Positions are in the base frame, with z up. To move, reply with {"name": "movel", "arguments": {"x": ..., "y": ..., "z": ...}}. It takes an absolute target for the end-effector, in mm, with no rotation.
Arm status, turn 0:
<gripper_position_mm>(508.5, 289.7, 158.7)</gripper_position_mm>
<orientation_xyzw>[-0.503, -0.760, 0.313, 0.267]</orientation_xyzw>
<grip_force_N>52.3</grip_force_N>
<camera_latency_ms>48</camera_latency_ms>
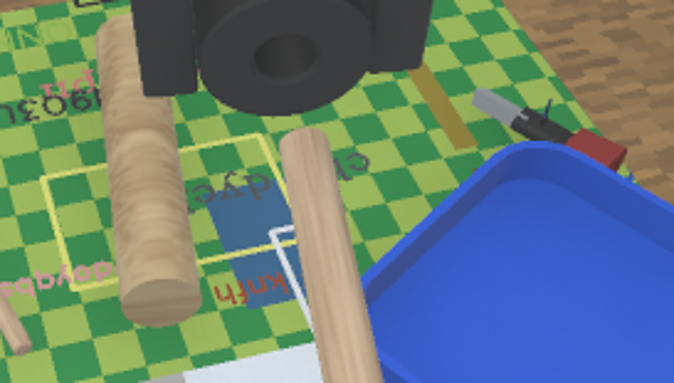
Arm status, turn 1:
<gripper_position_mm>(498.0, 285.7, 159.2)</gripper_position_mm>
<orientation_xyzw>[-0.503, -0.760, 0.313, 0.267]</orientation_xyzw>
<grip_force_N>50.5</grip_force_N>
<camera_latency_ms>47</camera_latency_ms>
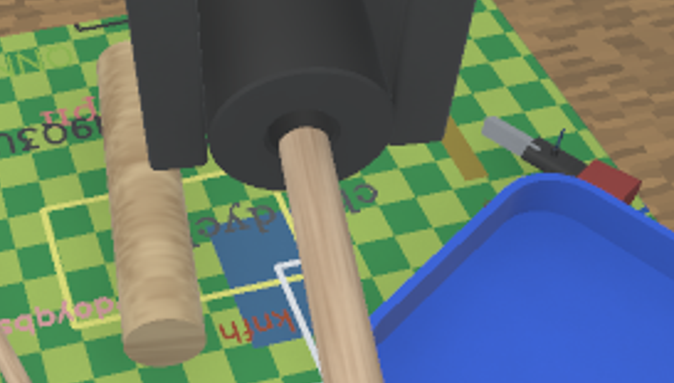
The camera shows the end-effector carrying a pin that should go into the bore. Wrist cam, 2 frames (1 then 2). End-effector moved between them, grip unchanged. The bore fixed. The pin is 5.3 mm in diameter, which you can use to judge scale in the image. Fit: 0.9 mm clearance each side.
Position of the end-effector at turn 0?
(508.5, 289.7, 158.7)
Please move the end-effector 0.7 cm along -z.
{"name": "movel", "arguments": {"x": 498.0, "y": 285.7, "z": 152.2}}
